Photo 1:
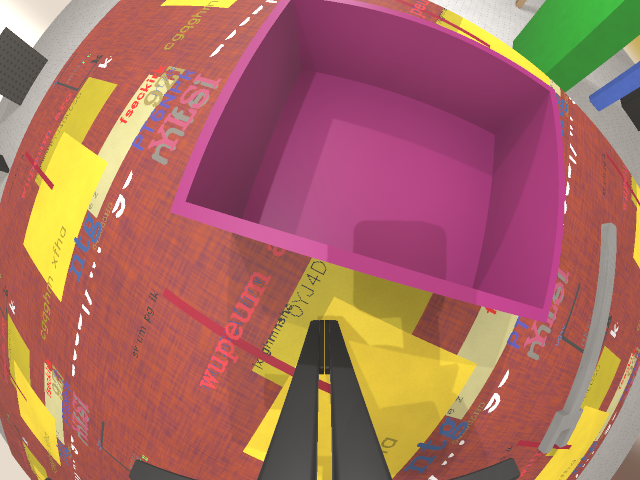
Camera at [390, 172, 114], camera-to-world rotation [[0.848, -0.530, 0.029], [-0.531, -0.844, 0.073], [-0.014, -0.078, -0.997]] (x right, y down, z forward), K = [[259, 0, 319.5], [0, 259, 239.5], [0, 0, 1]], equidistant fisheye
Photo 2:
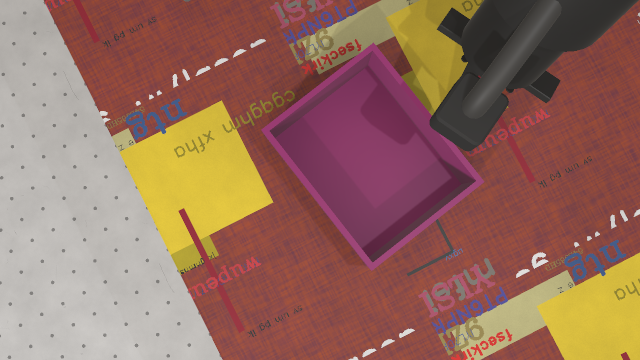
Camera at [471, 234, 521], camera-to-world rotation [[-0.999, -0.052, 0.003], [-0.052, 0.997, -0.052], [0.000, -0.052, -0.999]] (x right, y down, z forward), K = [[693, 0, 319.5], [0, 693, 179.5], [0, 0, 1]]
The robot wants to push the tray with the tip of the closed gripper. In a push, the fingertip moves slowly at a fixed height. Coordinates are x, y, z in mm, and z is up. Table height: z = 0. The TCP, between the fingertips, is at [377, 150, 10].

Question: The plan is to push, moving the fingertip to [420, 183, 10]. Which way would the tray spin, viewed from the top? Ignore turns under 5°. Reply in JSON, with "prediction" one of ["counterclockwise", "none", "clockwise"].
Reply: {"prediction": "none"}
